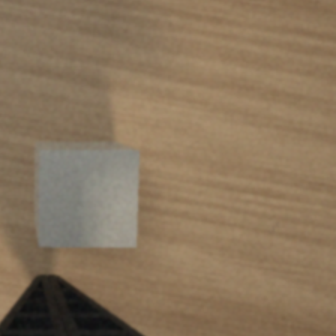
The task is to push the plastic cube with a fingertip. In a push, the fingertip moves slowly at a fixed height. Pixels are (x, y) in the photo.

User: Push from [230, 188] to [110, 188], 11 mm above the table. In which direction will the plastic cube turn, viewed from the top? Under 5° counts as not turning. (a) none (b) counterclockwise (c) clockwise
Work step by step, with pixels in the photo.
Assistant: In the photo, it goes mostly left.
The center of mass is at [81, 189].
The push's line passes through the center of mass.
Pushing left, through the center of mass, slides it with almost no turn.
Answer: a
